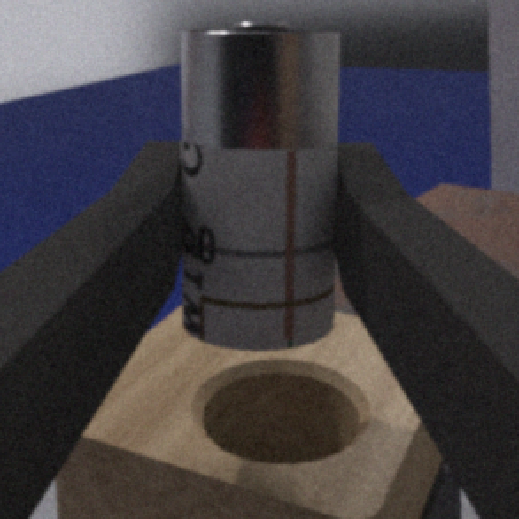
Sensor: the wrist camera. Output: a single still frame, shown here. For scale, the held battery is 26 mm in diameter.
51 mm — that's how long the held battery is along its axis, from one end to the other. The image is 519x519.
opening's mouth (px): (280,405)
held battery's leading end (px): (258,323)
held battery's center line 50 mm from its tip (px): (260,31)
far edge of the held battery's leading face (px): (259,299)
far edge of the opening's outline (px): (280,364)
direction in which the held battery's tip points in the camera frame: [-0.01, 0.99, 0.12]
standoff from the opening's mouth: 18 mm
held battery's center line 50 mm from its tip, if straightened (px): (261,34)
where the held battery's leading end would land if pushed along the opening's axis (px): (257,417)
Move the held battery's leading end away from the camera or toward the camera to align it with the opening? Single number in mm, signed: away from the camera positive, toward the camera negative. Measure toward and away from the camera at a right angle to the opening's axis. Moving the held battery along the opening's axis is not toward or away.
4
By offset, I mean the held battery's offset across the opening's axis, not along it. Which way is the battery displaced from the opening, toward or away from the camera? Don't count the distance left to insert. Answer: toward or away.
toward
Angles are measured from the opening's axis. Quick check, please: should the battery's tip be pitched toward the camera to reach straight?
No
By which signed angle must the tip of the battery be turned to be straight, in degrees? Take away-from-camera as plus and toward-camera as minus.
+8.1°
